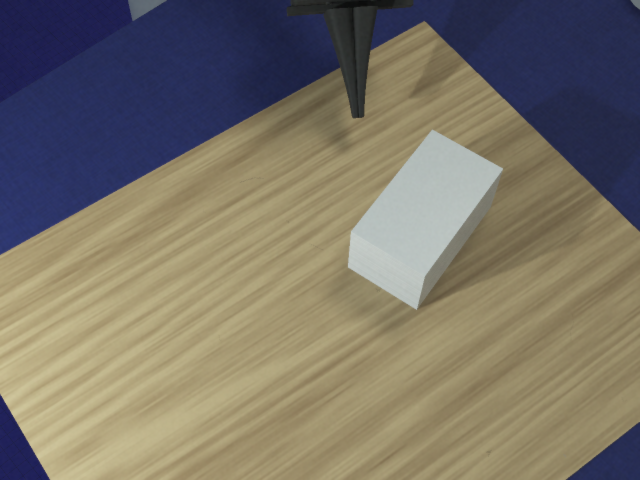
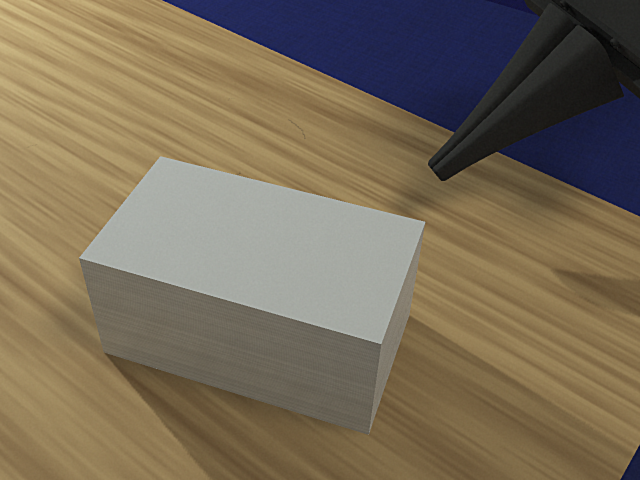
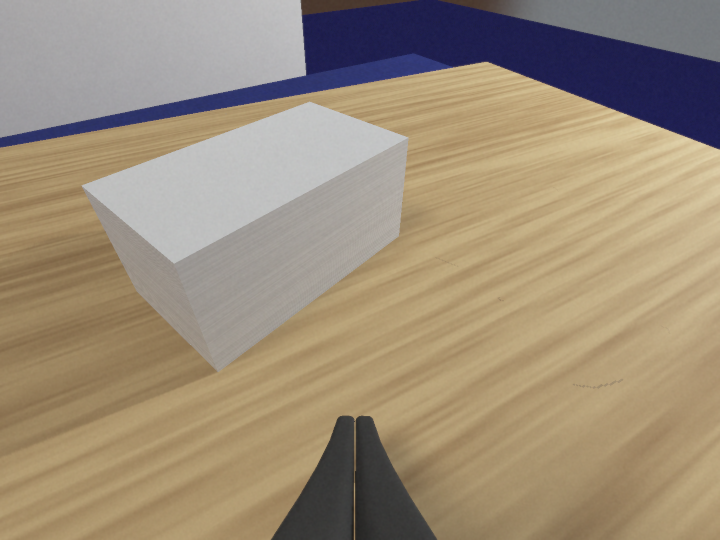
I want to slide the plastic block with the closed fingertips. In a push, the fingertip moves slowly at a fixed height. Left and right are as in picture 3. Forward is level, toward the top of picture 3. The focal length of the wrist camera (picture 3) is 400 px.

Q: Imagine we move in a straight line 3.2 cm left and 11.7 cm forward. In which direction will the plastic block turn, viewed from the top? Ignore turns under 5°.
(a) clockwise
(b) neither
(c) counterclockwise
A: c
